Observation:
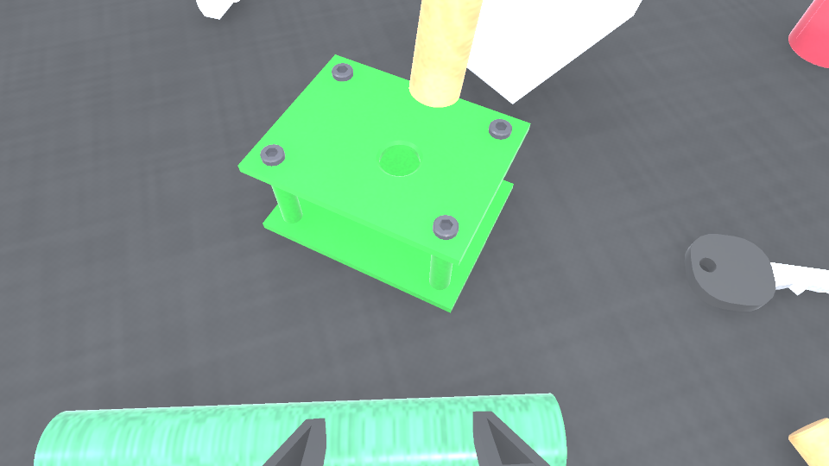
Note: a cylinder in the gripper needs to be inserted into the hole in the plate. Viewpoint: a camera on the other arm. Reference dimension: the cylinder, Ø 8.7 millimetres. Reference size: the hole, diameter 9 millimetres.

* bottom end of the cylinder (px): (434, 92)
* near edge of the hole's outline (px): (399, 174)
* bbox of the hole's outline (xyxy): [379, 142, 420, 174]
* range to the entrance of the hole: 11.6 cm
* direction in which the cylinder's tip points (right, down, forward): [-0.13, 0.60, 0.79]
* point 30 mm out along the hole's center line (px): (397, 44)
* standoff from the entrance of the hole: 26.6 mm
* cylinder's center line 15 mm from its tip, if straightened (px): (438, 13)
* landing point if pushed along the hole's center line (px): (428, 187)

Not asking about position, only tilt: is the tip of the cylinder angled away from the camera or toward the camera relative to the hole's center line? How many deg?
toward, 5 degrees

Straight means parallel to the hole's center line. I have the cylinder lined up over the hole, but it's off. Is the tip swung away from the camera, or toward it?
Toward the camera.

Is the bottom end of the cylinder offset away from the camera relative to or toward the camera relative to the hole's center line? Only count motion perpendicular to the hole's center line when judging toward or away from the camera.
toward

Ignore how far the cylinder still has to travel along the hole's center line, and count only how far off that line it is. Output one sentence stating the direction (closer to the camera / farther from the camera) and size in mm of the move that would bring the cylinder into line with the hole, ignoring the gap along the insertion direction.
Move it 8.1 mm farther from the camera.

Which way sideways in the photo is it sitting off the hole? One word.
right

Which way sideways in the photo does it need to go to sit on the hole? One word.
left

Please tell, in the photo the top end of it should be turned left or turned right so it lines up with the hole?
left

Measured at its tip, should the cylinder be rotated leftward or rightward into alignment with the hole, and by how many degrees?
Rightward, 7°
